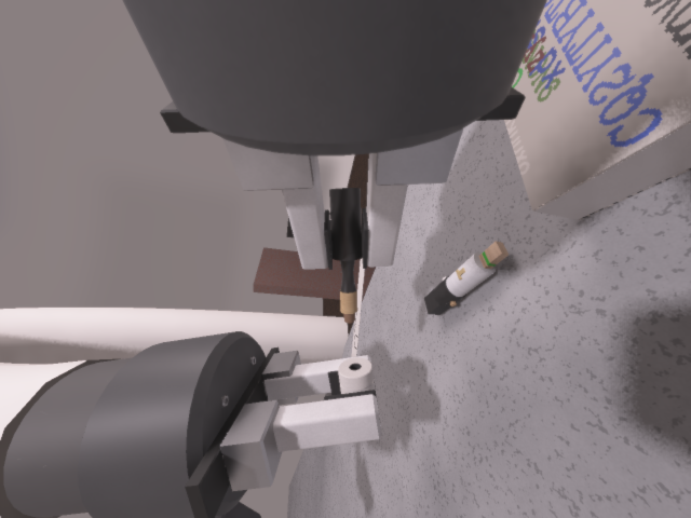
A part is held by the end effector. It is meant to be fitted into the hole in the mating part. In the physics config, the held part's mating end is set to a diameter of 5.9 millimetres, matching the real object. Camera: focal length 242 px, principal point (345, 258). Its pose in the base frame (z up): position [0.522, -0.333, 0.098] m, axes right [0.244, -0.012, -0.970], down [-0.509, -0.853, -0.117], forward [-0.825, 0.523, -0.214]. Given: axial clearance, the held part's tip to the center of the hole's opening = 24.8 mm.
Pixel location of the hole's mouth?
(355, 366)
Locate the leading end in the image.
(349, 320)
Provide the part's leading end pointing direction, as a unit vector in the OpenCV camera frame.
[0.04, 0.98, 0.20]
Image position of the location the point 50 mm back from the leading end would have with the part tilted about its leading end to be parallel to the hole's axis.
(338, 228)
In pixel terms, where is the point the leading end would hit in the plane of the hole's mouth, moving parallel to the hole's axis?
(354, 363)
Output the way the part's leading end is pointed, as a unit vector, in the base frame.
[-0.66, -0.73, -0.19]
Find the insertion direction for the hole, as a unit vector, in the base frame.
[-0.59, -0.77, -0.26]
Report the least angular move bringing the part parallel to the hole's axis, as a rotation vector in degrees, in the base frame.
[2, -3, 4]
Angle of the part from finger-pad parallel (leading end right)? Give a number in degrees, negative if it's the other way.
0
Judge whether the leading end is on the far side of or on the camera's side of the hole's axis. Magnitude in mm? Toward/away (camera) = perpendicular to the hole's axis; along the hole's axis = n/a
far side, 3.5 mm
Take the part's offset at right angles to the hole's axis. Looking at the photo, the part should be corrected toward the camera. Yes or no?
Yes
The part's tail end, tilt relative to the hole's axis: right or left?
right
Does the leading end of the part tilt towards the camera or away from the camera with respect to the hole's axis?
away
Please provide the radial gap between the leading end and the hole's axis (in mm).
3.5 mm
